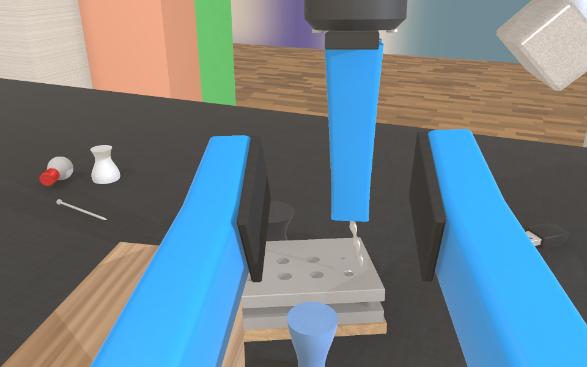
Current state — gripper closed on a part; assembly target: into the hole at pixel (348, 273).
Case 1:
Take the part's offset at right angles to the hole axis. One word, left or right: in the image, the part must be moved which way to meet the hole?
left
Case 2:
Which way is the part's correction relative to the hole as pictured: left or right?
Left
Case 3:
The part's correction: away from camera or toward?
Away from the camera.
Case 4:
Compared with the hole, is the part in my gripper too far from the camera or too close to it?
It's too close to the camera.
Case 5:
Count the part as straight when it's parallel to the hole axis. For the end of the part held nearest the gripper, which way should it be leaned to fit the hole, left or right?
right
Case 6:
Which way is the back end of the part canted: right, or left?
It's canted left.
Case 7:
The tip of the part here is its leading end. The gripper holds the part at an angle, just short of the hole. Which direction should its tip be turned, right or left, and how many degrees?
Left, 12 degrees
